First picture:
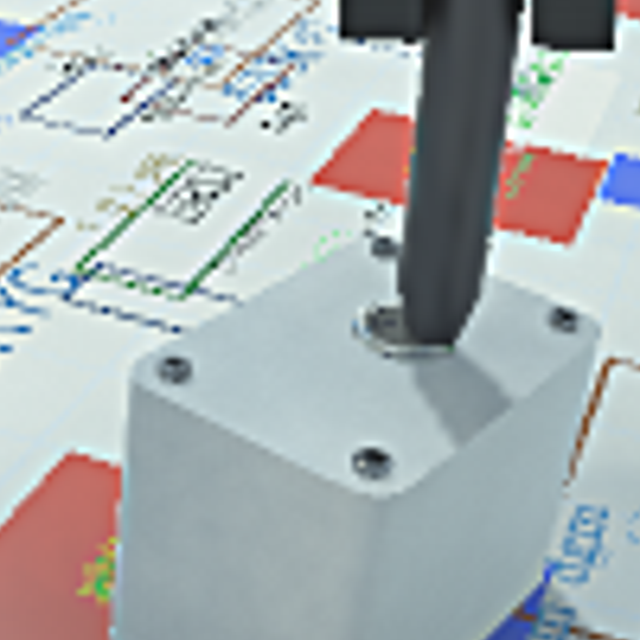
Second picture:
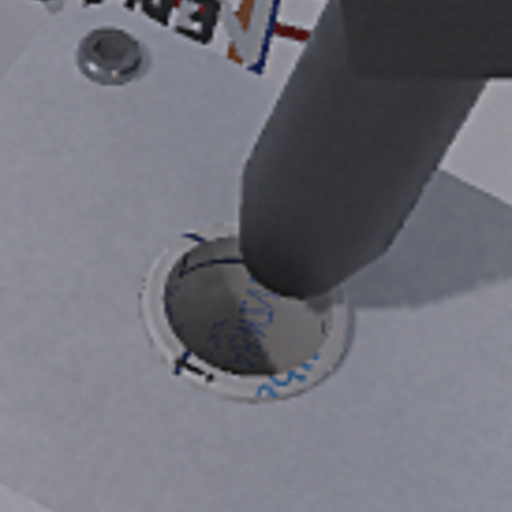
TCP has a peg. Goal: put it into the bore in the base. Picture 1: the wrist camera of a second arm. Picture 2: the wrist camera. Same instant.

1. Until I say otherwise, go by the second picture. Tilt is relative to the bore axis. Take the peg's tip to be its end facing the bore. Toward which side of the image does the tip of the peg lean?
Left
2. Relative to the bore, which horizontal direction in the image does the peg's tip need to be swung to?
Right
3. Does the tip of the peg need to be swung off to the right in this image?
Yes.
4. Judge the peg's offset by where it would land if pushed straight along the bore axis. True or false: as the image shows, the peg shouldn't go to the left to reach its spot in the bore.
False
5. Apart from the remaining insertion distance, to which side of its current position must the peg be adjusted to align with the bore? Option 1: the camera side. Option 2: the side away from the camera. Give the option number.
1
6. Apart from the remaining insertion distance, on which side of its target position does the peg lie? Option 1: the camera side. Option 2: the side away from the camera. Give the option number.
2
